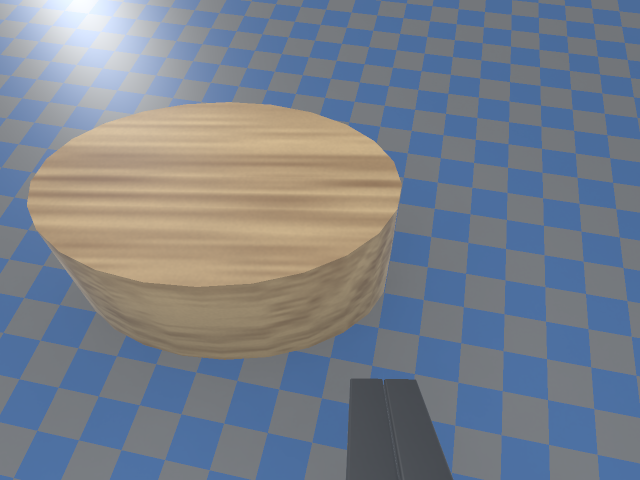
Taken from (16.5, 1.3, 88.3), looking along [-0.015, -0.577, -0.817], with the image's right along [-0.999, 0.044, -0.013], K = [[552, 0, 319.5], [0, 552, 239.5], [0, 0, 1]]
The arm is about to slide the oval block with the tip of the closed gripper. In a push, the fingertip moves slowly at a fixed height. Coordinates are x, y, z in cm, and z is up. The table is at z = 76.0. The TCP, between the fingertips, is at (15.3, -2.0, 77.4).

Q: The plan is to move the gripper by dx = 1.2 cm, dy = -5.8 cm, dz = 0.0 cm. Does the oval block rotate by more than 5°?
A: Yes.

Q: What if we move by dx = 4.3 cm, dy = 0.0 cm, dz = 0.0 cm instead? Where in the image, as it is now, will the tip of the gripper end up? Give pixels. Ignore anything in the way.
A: (159, 425)

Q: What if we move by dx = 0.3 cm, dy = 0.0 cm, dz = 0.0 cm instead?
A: (367, 415)

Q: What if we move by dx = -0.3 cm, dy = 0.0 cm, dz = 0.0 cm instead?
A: (396, 414)
